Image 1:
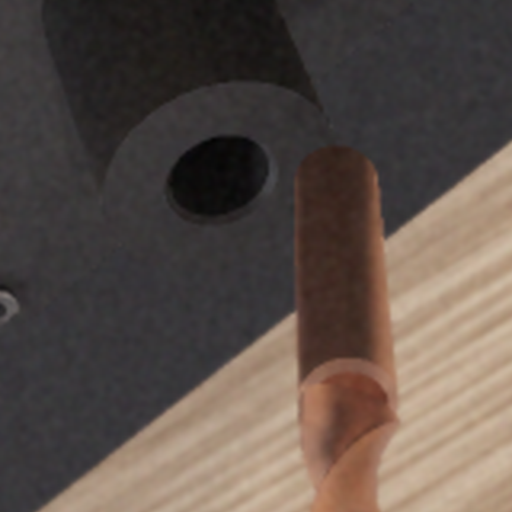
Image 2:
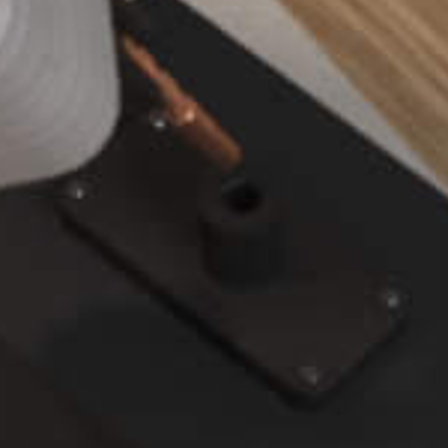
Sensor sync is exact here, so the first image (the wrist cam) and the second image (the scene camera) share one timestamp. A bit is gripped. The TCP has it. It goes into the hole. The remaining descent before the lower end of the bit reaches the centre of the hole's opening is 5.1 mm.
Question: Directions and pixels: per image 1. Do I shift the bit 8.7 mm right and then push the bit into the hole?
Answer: No. That move goes the wrong way. Swing the bit's rear end 9° right and 22° away from the camera, pivoting on its leading end. Move the bit 8.7 mm left. Then slide it straight in.
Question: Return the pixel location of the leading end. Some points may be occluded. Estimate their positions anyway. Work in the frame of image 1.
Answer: (335, 181)
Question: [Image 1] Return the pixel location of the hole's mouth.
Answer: (221, 181)
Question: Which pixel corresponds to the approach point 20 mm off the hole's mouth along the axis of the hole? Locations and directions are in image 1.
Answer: (286, 347)
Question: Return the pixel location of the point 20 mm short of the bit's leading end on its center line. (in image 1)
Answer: (342, 291)
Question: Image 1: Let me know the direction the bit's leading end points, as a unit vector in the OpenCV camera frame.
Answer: [-0.01, -0.58, 0.81]
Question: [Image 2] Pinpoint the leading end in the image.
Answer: (226, 156)
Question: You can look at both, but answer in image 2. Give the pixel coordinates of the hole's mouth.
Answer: (241, 196)
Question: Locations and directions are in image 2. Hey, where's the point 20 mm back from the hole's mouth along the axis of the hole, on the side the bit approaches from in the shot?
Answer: (240, 146)
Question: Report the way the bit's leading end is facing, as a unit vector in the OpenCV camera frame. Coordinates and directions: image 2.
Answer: [0.25, 0.22, 0.94]
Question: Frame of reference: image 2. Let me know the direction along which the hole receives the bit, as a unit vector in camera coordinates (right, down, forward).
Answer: [-0.01, 0.52, 0.86]
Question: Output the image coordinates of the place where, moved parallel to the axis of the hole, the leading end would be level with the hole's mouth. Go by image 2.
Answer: (226, 169)
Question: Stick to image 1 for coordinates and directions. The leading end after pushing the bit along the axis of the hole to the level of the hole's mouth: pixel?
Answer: (318, 141)
